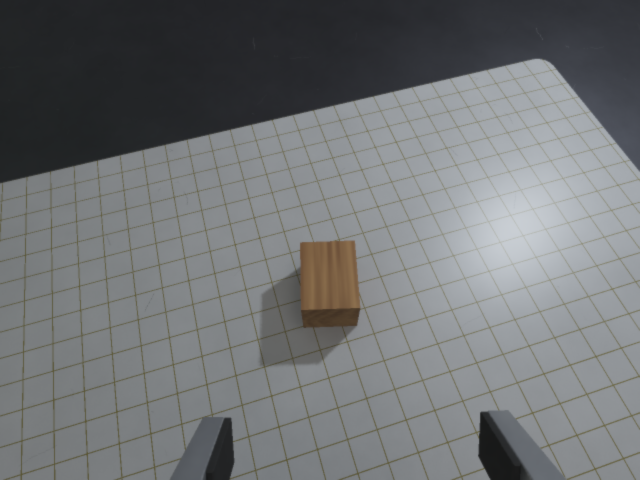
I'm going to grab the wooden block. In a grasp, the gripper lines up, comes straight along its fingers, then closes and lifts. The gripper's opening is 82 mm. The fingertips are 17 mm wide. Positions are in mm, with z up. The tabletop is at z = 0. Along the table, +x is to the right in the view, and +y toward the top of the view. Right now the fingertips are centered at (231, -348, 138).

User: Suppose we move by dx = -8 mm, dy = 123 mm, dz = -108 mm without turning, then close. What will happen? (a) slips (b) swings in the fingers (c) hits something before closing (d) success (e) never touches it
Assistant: d
